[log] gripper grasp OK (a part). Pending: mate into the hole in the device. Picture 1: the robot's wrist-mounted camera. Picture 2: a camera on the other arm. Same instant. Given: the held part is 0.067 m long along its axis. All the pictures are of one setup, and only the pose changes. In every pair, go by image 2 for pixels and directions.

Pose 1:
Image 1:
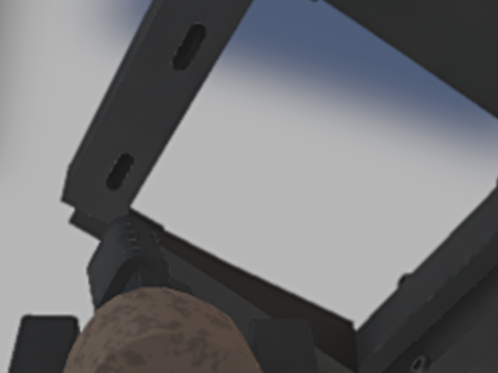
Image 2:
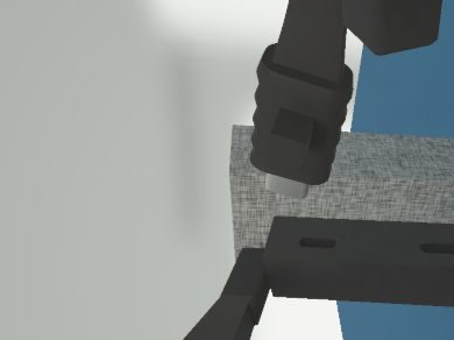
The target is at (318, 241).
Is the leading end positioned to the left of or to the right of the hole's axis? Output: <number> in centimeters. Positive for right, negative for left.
-0.54

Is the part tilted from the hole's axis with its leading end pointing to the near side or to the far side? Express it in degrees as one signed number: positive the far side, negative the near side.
+7

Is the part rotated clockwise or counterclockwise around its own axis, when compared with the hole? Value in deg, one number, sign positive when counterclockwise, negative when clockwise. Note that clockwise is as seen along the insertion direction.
-1

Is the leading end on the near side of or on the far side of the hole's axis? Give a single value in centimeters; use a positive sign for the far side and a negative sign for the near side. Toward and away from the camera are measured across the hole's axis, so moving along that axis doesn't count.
-0.16

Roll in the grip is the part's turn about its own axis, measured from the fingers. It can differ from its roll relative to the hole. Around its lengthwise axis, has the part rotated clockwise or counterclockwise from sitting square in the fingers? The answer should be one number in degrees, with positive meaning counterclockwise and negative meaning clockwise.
-28

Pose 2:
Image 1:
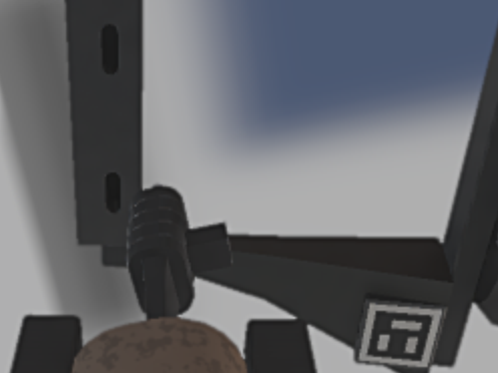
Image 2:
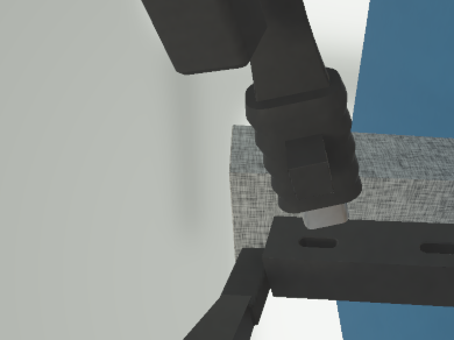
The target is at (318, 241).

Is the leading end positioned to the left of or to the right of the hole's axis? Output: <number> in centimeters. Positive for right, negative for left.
+0.25

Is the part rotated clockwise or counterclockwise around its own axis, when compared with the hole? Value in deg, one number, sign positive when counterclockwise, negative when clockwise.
+14

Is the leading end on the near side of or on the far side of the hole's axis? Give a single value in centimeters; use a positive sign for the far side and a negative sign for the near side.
-1.16

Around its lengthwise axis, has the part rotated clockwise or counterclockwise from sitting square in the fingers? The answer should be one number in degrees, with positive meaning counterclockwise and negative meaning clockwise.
+14

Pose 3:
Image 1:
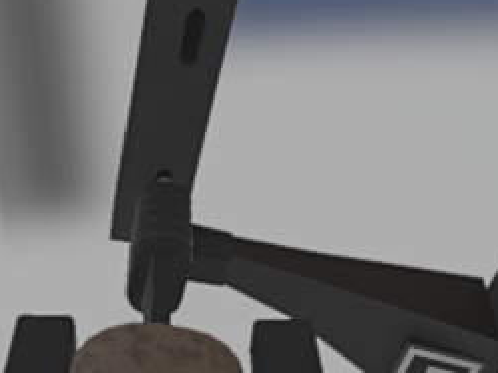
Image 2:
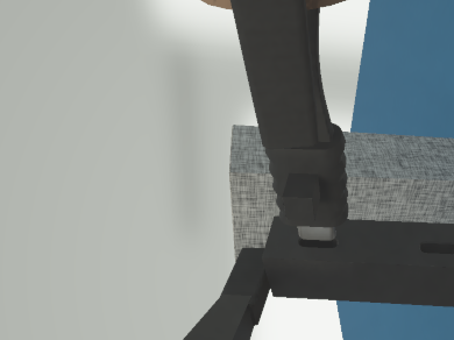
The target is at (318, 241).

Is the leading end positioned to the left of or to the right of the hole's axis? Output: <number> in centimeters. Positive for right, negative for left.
0.00

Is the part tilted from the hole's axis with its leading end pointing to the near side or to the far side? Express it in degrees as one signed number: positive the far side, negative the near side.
0

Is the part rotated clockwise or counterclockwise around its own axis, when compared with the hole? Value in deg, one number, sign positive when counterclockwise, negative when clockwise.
0

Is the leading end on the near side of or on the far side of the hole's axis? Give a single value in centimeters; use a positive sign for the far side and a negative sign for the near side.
0.00

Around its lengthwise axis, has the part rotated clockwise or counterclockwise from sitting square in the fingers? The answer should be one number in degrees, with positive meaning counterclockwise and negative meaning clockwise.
-10

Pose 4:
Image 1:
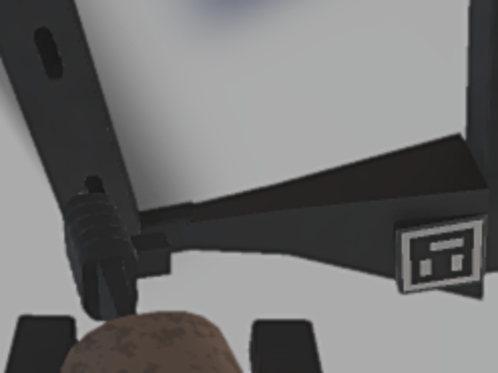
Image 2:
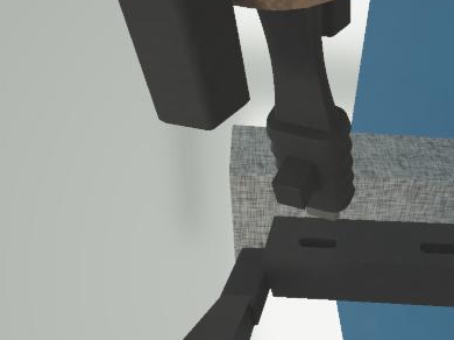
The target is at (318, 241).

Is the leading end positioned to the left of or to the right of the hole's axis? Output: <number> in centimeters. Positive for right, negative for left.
+0.19

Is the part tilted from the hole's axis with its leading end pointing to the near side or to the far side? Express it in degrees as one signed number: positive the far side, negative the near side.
+9

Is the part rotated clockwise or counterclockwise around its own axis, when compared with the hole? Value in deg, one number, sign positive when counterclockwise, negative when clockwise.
-15

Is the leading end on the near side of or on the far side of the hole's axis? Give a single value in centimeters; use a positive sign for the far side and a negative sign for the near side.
+0.24

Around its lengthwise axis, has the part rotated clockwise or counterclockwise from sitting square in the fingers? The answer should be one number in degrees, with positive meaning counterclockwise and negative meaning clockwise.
0

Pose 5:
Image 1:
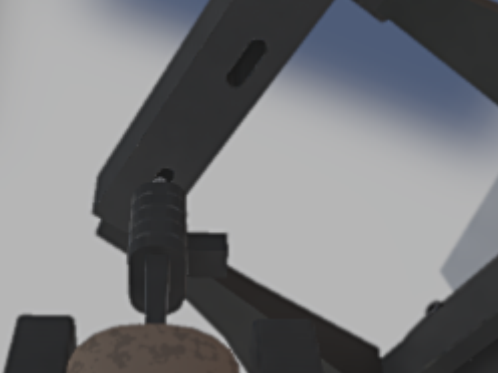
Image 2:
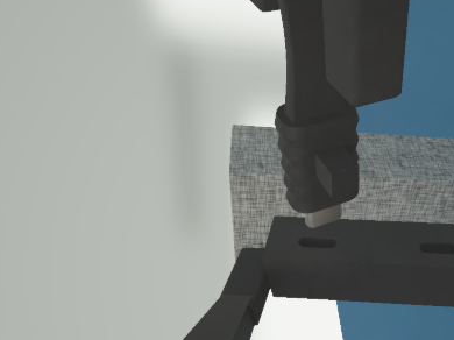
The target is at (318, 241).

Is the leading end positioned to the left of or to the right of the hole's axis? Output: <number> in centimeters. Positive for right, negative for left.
+0.21

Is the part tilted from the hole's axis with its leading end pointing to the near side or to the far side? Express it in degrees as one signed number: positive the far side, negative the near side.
-1

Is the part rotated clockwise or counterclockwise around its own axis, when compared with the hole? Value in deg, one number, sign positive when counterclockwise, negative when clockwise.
+32

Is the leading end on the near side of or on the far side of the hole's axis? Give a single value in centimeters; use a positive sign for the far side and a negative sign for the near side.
+0.02

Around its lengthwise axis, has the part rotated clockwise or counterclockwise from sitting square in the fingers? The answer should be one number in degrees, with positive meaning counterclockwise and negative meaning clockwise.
0

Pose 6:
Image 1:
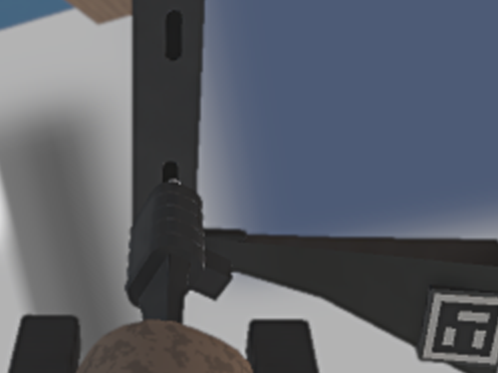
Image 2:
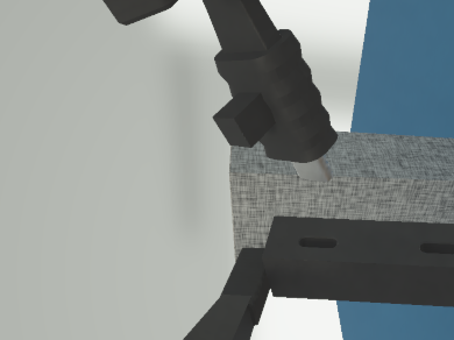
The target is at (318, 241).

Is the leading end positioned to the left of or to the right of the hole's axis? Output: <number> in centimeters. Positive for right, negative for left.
+0.14

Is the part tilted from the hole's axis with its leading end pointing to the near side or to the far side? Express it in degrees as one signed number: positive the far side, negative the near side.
-3

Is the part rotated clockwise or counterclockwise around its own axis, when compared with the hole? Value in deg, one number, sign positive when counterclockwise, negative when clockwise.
-28

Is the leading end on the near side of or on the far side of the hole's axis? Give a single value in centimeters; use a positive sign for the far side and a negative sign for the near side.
+0.04

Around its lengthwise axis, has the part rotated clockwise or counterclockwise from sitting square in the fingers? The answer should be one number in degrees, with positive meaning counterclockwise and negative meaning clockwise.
-28
